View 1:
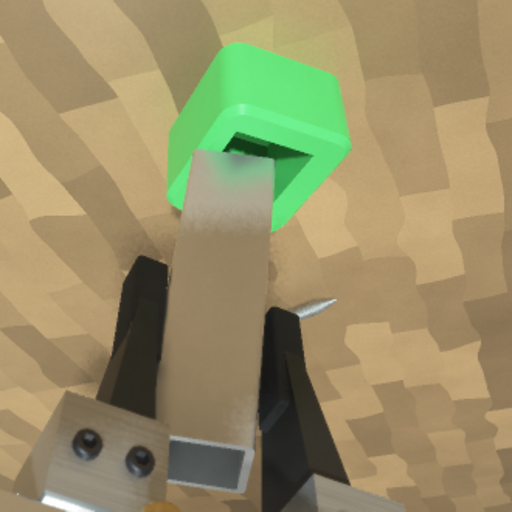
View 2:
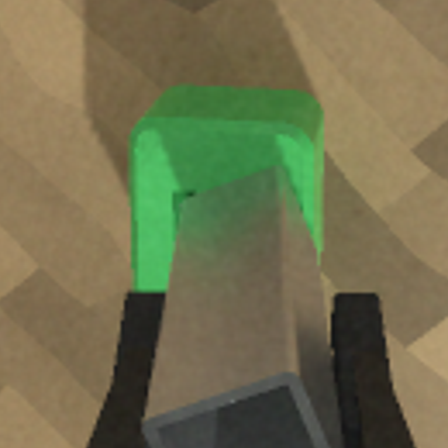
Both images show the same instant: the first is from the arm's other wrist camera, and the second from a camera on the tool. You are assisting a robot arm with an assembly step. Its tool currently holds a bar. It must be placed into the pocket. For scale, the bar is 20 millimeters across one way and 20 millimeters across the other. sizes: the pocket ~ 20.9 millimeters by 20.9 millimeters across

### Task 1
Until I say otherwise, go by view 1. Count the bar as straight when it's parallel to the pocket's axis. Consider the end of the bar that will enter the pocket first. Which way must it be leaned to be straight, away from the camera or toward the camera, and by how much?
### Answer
Toward the camera, 4°
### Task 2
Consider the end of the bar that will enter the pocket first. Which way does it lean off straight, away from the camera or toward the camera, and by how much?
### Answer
Away from the camera, 4°
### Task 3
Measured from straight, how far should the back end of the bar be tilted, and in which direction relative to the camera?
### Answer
4°, away from the camera
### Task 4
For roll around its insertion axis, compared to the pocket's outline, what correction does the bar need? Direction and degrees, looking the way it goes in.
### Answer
Clockwise 22°
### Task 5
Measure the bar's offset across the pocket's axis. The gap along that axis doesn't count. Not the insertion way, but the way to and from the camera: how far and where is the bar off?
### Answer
1.8 mm too far from the camera
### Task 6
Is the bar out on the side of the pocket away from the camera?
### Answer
Yes
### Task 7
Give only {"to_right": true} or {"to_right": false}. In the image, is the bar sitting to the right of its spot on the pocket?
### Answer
{"to_right": false}
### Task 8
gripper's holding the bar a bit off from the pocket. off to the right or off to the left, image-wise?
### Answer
to the left
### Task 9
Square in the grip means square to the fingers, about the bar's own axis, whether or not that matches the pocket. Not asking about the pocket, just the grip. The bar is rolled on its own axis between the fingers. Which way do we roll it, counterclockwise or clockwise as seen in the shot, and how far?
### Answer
Clockwise, 22°
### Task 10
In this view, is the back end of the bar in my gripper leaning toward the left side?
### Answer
Yes
